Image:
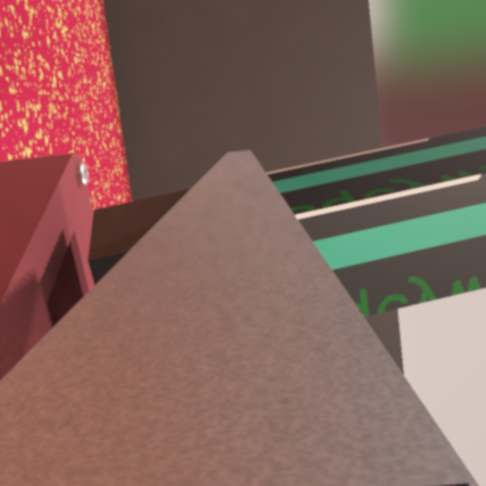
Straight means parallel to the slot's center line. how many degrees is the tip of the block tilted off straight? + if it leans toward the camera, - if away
+4°
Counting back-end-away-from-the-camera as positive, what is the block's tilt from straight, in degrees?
4 degrees
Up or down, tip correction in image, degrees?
Up 6°
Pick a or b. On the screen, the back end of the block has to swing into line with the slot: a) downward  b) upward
a
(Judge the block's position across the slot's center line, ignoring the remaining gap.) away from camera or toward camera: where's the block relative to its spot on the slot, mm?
toward camera, 6.8 mm
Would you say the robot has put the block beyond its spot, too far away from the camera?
No
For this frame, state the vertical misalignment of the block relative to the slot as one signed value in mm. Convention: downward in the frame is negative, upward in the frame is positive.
+6.0 mm
